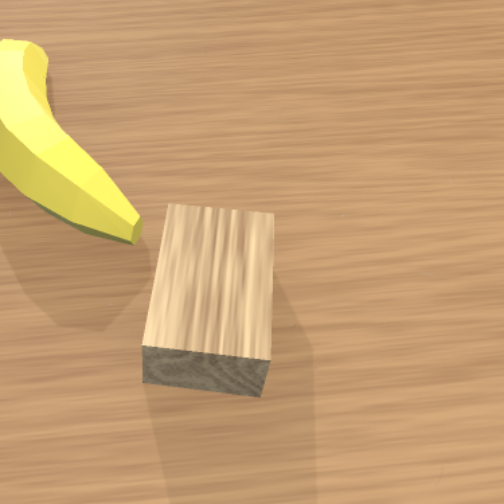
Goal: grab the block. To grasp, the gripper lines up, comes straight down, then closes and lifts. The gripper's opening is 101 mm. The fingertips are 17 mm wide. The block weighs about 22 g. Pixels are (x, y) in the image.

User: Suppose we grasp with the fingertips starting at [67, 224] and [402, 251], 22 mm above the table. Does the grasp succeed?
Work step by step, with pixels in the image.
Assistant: Way in: clear.
Between the pads: nothing. They close 3 mm short of it.
Answer: No.
